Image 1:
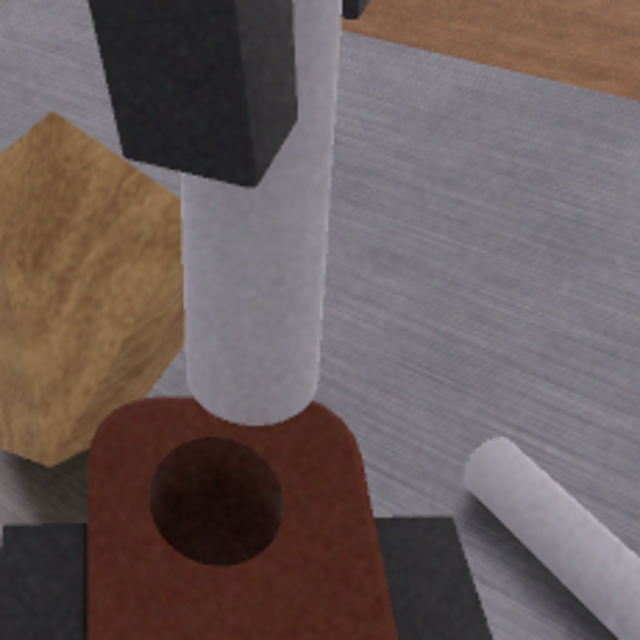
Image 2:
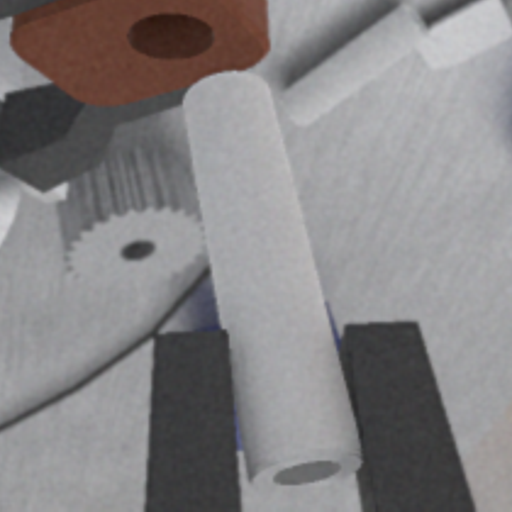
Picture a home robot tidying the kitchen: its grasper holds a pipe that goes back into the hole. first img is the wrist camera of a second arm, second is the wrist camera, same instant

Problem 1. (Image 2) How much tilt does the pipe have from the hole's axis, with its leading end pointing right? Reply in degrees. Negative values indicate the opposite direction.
-9
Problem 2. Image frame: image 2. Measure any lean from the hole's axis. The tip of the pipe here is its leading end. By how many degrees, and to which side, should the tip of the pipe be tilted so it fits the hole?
9° to the right
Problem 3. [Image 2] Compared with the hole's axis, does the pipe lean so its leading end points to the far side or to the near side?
Far side
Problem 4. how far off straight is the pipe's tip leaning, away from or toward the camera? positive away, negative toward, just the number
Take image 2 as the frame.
+8°
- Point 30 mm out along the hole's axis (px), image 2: (168, 221)
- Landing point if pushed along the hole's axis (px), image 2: (224, 35)
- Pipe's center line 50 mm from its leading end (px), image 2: (304, 460)
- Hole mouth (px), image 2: (170, 37)
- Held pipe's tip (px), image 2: (226, 98)
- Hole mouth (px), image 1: (216, 498)
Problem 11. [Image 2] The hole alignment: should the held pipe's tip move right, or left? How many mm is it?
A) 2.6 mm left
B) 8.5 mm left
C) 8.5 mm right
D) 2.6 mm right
B
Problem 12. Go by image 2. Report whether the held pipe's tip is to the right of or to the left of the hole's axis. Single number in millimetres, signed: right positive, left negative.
+8.5
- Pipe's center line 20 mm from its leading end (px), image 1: (254, 218)
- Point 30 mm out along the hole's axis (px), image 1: (235, 331)
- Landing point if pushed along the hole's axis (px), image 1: (243, 430)
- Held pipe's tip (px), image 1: (251, 373)
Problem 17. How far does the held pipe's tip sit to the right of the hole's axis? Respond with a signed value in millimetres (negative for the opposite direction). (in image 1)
+2.0
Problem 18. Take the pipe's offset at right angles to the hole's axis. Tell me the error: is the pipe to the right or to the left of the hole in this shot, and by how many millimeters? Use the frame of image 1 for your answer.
To the right, 2.0 millimeters
